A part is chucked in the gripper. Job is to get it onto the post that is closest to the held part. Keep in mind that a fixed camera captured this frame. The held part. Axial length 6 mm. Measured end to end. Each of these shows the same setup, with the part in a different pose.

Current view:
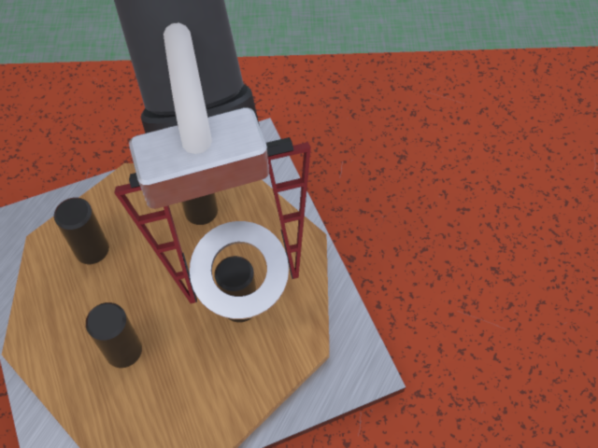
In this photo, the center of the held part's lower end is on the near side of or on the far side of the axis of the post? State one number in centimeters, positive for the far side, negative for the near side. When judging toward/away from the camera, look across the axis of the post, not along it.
-0.54
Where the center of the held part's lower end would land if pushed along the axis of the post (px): [241, 278]
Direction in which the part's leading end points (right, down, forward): [0.01, 0.24, 0.97]

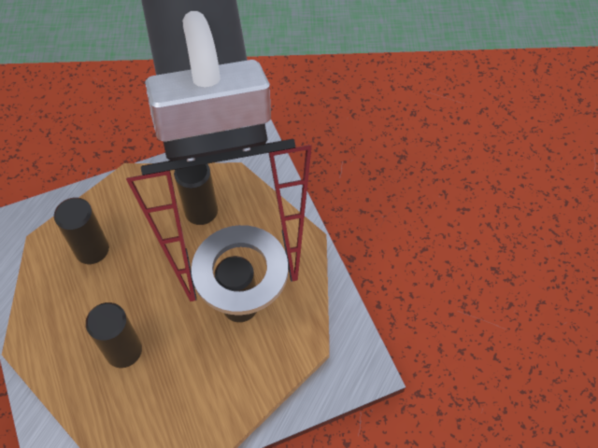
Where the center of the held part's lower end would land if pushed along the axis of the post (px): [240, 271]
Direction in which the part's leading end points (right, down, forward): [0.01, 0.50, 0.86]

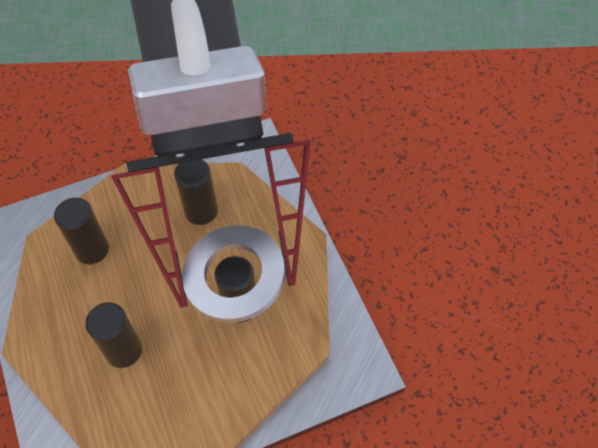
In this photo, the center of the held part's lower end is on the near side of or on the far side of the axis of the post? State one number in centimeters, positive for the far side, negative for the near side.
-1.67
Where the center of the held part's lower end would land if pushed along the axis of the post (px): [238, 294]
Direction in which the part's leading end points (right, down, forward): [0.12, 0.48, 0.87]

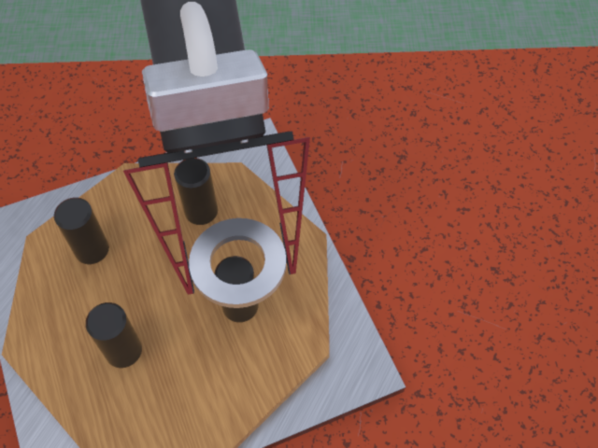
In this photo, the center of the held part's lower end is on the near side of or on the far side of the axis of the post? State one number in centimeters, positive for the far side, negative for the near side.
0.23
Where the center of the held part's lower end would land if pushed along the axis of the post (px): [239, 267]
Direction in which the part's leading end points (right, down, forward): [0.01, 0.50, 0.86]

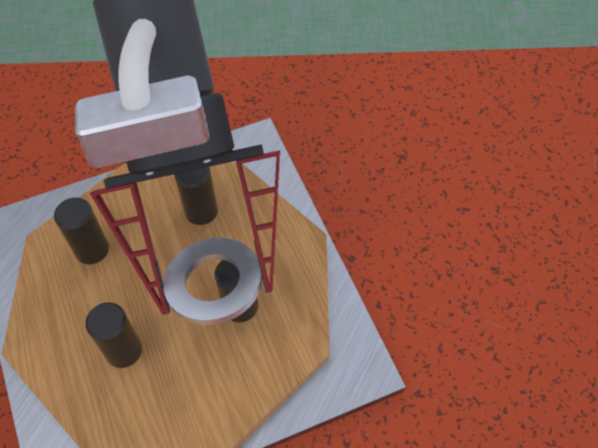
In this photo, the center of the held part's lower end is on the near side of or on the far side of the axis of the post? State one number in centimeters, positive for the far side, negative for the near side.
-0.88
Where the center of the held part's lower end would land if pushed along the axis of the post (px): [215, 288]
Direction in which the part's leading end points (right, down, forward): [0.11, 0.61, 0.78]

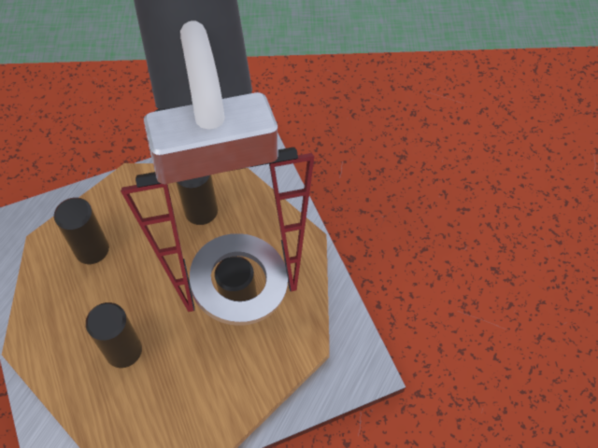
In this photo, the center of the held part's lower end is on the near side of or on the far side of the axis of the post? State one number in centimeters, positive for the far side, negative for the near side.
-0.97
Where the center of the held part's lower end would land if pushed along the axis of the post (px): [239, 284]
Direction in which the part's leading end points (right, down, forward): [-0.15, 0.51, 0.85]

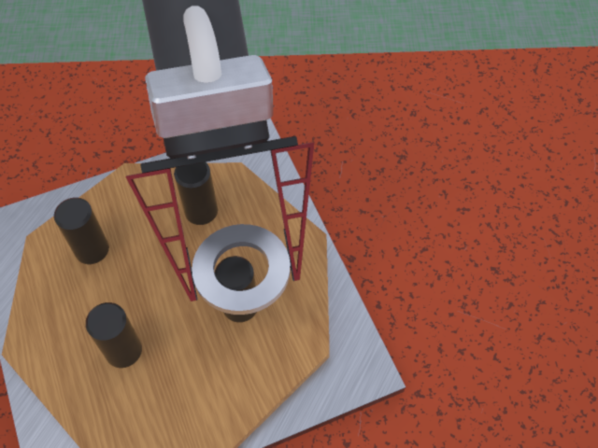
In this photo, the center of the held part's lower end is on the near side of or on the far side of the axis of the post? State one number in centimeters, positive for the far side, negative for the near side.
-0.37
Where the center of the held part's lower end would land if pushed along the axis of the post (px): [242, 275]
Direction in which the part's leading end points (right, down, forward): [0.01, 0.52, 0.86]

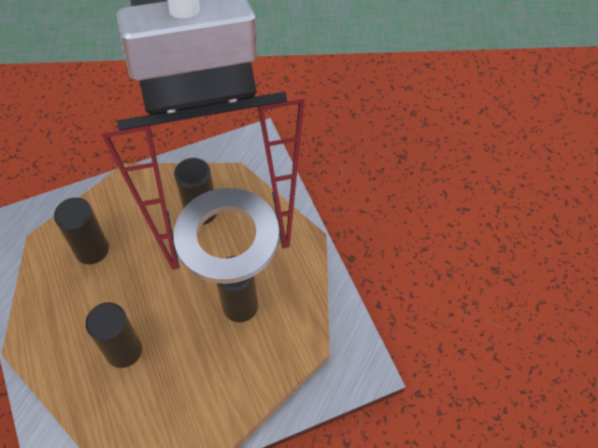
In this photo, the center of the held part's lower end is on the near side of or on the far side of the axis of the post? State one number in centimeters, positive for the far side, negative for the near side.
0.00
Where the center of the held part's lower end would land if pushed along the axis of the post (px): [233, 272]
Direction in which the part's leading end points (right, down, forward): [0.01, 0.50, 0.86]
